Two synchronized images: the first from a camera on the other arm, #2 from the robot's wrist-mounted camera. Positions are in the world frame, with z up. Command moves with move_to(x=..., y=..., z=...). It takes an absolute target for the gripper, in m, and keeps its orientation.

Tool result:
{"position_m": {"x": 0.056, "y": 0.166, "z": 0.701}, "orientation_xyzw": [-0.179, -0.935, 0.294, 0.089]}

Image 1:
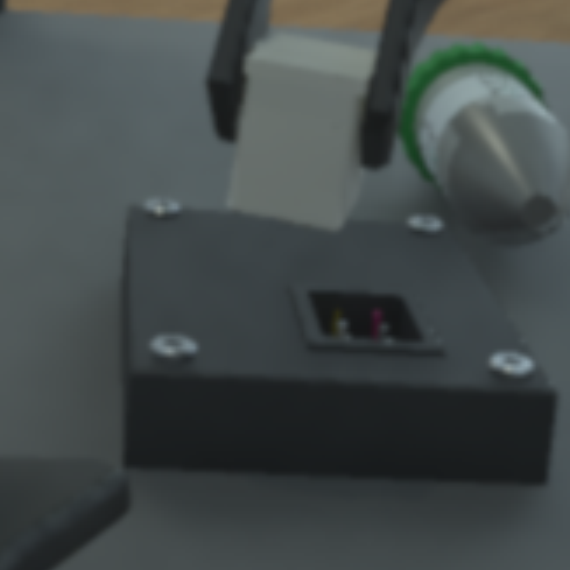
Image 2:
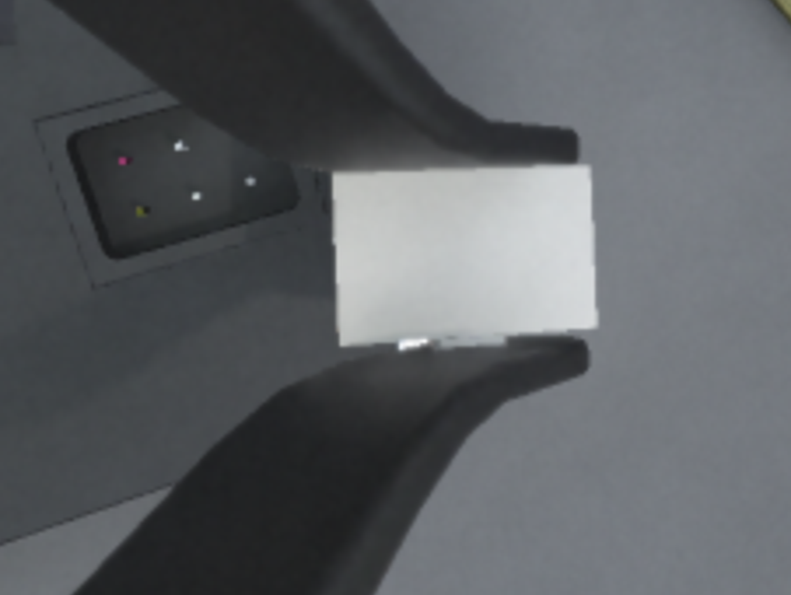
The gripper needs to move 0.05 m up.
move_to(x=0.056, y=0.166, z=0.751)
